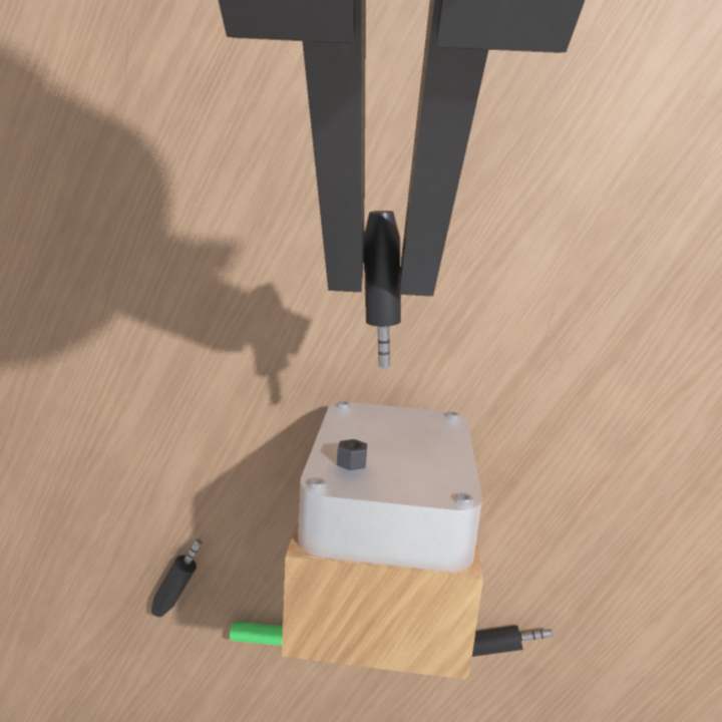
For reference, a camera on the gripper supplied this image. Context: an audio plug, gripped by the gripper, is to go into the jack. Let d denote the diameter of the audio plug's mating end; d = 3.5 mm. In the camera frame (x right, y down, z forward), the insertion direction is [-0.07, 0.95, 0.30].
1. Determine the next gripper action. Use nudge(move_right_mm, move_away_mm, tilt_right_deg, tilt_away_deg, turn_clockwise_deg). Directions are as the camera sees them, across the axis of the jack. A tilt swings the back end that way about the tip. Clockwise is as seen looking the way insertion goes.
nudge(-7.7, 1.5, 6, 3, 0)
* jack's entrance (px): (352,445)
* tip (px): (384,366)
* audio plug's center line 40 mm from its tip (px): (381,230)
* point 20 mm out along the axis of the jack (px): (357,384)
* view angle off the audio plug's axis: 69.4°
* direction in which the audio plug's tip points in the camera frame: [0.03, 0.94, 0.34]
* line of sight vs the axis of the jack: 65.0°
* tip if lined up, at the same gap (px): (358,363)
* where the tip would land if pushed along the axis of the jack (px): (377,449)
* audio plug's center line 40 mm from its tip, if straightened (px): (395,229)
